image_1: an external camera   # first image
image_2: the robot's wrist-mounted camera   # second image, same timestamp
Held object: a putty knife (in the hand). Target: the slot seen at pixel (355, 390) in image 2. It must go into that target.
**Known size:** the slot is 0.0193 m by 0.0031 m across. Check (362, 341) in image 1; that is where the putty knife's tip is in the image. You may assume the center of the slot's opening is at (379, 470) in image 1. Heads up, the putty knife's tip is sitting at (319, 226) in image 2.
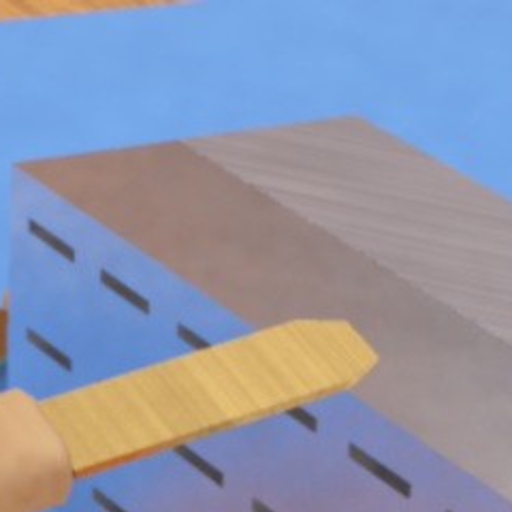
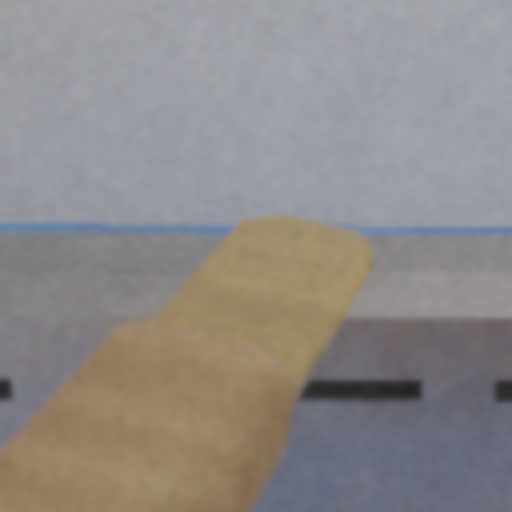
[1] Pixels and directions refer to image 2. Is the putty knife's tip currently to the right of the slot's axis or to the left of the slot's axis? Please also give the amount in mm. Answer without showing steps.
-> 3.5 mm left
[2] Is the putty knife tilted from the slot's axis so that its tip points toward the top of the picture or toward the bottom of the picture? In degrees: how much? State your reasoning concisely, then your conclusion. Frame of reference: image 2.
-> Tip at (319, 226)
50 mm back along its center line: (225, 357)
If it were straight, that would be at (250, 286)
The difference has a component of 72.1 px toward the bottom of the picture
At about 9.15 px/mm, that's 72.1 / 9.15 = 7.9 mm
Its rear end leans asin(7.9 / 50) = 9° that way, so its tip points toward the top of the picture
Final answer: 9° up
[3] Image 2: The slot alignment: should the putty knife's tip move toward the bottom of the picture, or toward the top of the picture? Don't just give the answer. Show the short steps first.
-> Tip at (319, 226), slot at (355, 390)
Gap along the axis ≈ 3.4 mm
Pushed straight in, it lands at (323, 223)
Its miss has a component of 167.5 px toward the top of the picture
Scale that way ≈ 6.95 px/mm
Offset = 167.5 / 6.95 = 24.1 mm
Final answer: down
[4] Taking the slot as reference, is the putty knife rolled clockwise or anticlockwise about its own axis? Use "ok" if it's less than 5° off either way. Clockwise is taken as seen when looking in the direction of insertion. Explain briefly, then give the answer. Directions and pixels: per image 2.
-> Across its tip, its midline runs from (281, 217) to (358, 235)
Matched to the slot, that would run from (281, 225) to (358, 227)
So it's rolled about 12° clockwise
Final answer: clockwise
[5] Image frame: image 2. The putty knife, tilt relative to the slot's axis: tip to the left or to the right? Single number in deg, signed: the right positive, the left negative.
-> 4
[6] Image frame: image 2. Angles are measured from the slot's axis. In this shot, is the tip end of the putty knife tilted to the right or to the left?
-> It's tilted to the right.
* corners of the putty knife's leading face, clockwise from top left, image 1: (346, 321), (378, 356), (377, 361), (346, 326)
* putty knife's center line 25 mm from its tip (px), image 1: (235, 382)
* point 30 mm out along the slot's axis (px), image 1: (235, 503)
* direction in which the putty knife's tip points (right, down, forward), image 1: [0.84, -0.32, 0.44]
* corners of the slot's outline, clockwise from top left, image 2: (288, 379), (421, 380), (422, 401), (289, 400)
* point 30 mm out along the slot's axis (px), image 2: (325, 445)
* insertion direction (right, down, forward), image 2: [0.00, -0.31, 0.95]
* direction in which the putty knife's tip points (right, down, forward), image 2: [0.07, -0.45, 0.89]
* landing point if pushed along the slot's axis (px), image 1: (378, 338)
